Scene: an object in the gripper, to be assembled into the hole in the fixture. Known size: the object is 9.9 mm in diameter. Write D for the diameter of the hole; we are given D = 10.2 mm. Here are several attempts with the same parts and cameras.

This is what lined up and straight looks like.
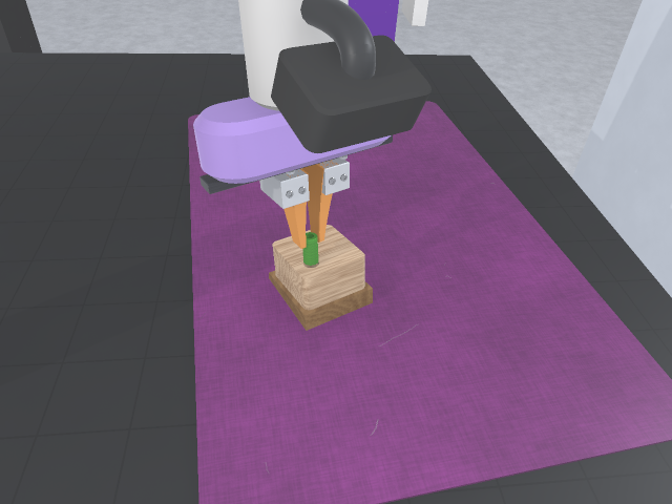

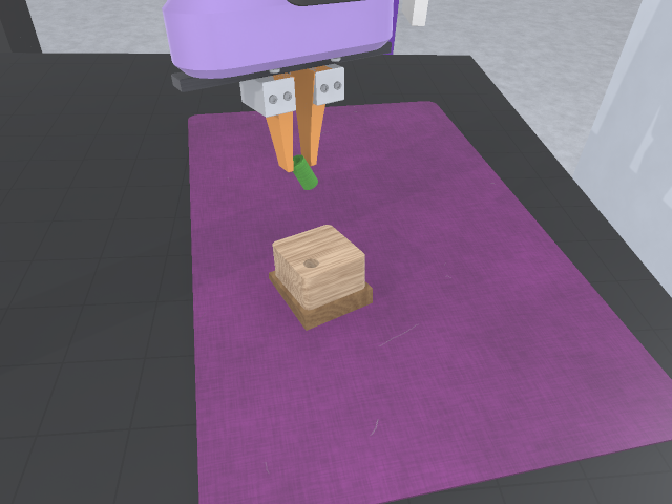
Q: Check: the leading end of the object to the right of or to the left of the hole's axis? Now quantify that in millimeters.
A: 2.3 mm right

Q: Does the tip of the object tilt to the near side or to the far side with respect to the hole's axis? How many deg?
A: 13.7° to the far side

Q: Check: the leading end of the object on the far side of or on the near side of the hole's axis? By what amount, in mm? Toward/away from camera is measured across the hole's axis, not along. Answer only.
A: 0.6 mm to the near side

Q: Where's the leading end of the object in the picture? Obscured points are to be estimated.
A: (310, 183)

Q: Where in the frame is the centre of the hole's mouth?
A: (311, 263)

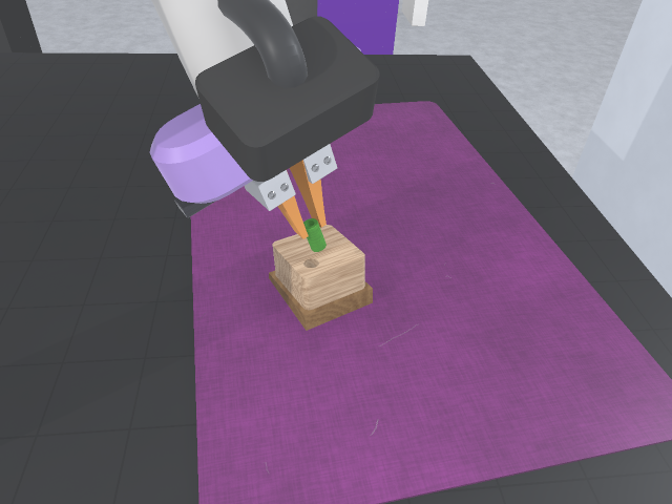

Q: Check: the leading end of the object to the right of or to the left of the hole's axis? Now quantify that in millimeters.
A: 5.3 mm right

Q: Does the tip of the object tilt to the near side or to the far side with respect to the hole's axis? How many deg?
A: 9.0° to the far side

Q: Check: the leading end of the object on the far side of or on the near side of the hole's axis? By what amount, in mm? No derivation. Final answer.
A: 8.4 mm to the near side

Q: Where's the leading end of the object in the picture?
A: (318, 246)

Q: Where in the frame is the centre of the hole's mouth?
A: (311, 263)

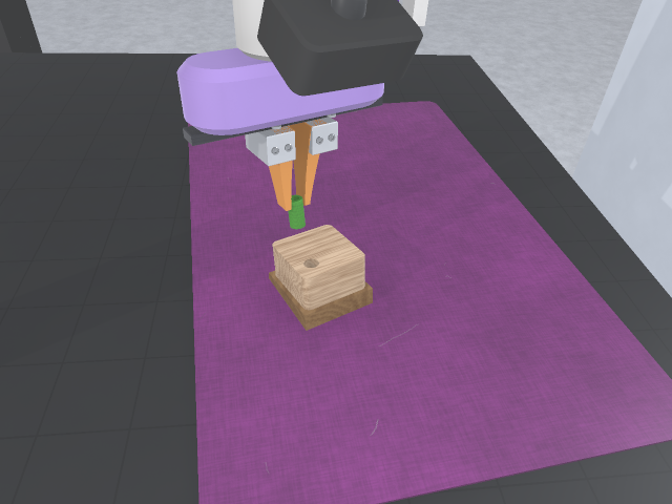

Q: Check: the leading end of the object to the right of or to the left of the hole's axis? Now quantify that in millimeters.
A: 7.0 mm left

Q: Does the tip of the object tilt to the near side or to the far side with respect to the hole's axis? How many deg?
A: 1.0° to the near side

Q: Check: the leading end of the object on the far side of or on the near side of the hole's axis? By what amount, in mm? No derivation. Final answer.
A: 7.8 mm to the far side

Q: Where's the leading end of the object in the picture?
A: (297, 225)

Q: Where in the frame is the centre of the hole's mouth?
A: (311, 263)

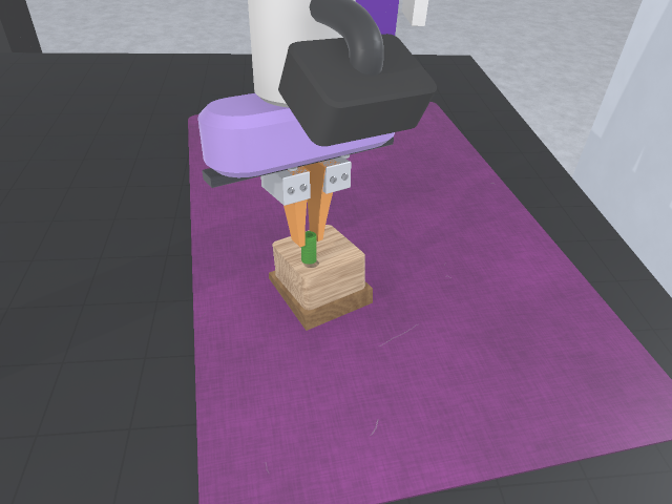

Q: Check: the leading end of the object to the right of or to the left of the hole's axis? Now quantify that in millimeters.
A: 1.3 mm left

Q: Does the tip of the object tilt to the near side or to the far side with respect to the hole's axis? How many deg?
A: 1.1° to the near side

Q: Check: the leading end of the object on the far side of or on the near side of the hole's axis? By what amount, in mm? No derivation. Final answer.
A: 1.0 mm to the far side

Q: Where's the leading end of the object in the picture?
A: (309, 260)

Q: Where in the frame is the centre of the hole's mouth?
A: (311, 263)

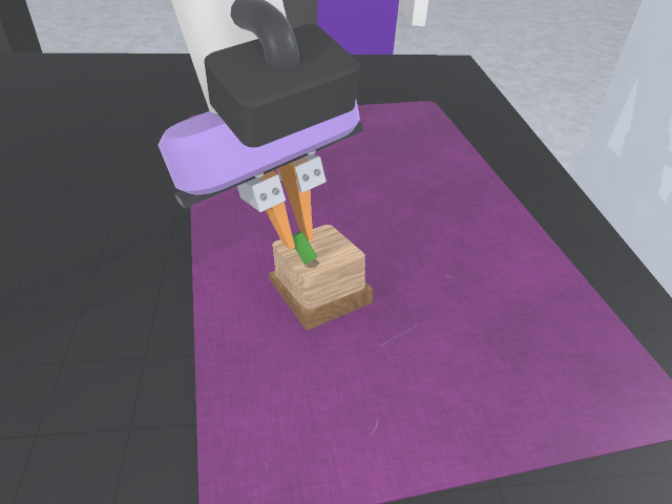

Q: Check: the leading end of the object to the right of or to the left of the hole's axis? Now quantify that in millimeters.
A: 0.1 mm left

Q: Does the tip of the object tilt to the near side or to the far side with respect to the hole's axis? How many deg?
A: 20.7° to the near side

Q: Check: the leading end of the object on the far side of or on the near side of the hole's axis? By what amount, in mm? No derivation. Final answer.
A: 0.0 mm

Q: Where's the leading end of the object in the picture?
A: (310, 259)

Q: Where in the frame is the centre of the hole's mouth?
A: (311, 263)

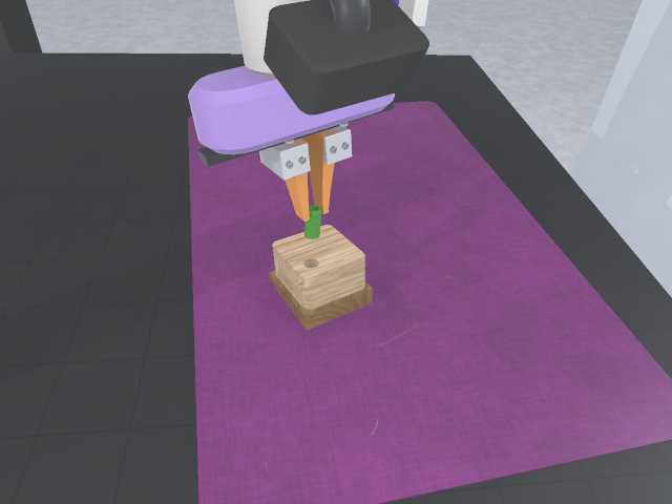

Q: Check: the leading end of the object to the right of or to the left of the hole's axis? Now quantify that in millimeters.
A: 1.6 mm right

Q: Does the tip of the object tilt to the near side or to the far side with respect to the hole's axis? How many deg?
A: 3.8° to the near side

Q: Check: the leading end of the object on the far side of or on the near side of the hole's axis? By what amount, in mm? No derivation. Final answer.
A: 3.7 mm to the far side

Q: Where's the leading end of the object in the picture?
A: (312, 235)

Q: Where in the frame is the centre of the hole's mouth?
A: (311, 263)

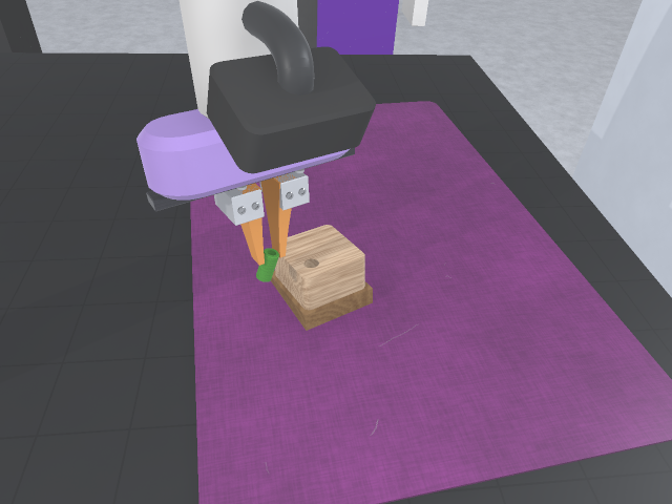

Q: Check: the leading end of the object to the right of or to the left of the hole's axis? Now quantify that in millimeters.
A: 30.8 mm left

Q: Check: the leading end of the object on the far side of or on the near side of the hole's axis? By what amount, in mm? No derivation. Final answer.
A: 12.5 mm to the near side

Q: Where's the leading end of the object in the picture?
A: (263, 277)

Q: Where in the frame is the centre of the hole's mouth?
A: (311, 263)
